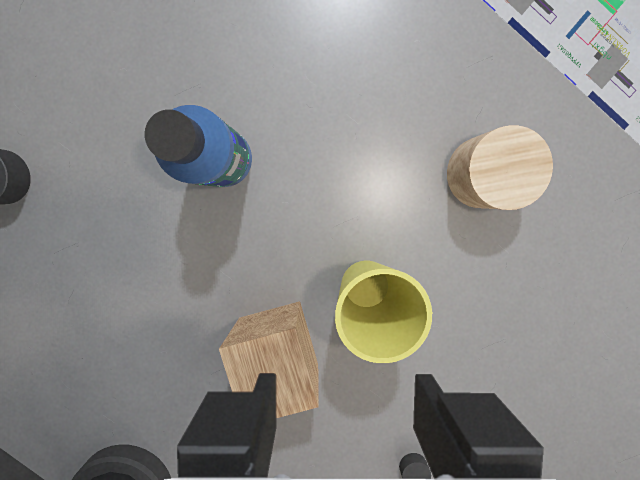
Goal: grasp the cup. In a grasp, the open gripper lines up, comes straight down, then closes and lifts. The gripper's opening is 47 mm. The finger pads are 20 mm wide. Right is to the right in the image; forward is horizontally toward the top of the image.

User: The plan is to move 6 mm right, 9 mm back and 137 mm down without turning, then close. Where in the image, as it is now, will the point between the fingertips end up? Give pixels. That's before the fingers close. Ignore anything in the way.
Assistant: [339, 311]

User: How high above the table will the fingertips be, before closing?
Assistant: 78 mm

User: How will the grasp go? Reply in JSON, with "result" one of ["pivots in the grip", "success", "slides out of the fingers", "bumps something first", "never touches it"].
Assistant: {"result": "success"}
